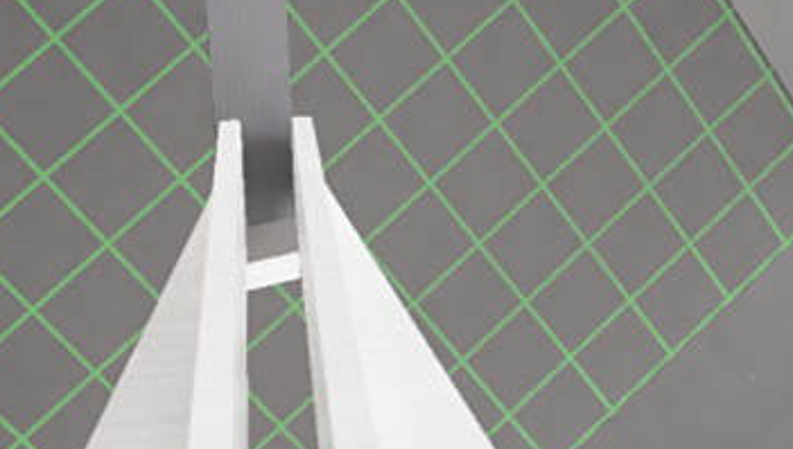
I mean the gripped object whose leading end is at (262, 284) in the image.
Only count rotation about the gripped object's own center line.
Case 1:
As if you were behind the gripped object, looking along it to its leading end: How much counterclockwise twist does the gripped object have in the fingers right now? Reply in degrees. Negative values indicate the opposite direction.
22

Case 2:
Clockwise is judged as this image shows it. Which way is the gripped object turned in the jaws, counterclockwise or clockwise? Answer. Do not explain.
Counterclockwise

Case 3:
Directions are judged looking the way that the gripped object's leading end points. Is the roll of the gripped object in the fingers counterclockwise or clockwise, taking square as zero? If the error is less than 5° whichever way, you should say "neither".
Counterclockwise

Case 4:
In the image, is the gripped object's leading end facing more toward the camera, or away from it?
Away
